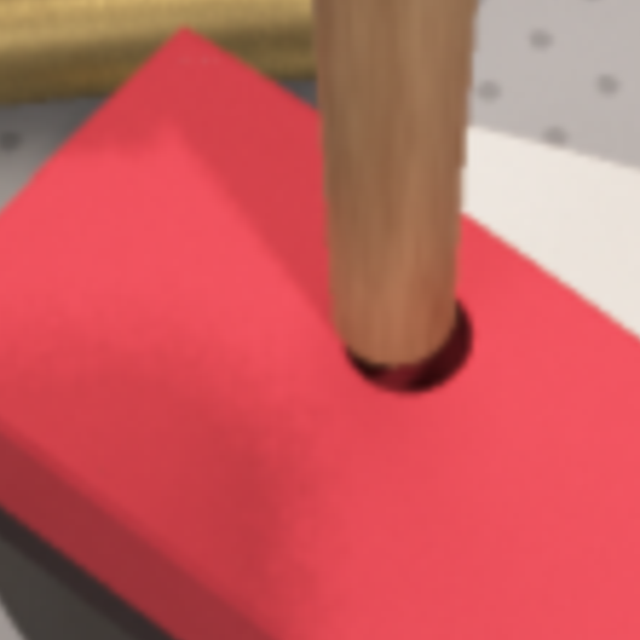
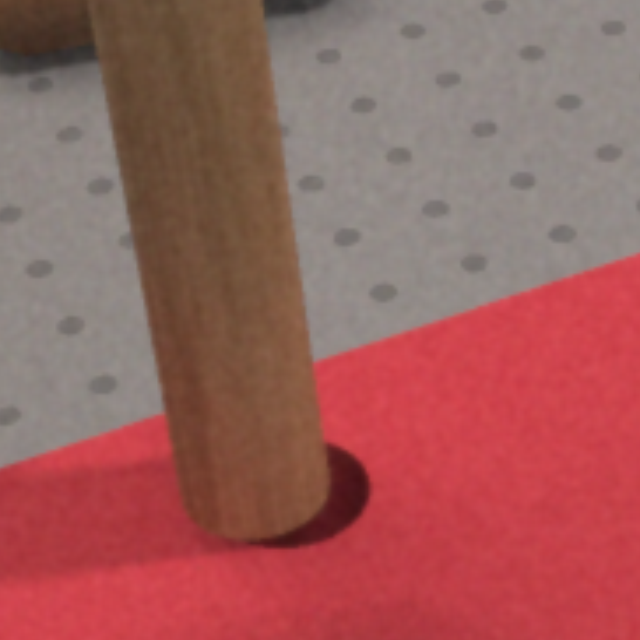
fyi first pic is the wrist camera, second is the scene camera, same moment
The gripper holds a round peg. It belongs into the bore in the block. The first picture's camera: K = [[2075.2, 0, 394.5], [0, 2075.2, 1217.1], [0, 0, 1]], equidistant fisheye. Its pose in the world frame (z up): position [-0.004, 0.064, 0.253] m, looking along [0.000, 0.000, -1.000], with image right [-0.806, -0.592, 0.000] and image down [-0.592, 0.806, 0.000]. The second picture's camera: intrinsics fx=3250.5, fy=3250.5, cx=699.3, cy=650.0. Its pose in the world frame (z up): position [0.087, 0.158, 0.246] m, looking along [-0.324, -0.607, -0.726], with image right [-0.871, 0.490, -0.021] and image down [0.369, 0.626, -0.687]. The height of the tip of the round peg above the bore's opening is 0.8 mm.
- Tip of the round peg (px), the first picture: (393, 310)
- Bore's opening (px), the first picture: (407, 335)
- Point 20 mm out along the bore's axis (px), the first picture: (409, 223)
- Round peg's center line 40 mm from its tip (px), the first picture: (394, 49)
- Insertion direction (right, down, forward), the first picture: [0.00, 0.00, 1.00]
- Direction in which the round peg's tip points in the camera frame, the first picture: [0.00, 0.00, 1.00]
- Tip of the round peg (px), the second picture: (255, 487)
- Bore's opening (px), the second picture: (290, 492)
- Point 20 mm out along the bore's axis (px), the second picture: (254, 259)
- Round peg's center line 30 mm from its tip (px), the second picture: (195, 121)
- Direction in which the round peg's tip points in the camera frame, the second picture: [0.02, 0.69, 0.72]
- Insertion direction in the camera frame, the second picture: [0.02, 0.69, 0.73]
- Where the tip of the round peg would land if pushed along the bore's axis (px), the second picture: (256, 496)
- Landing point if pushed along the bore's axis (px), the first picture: (393, 314)
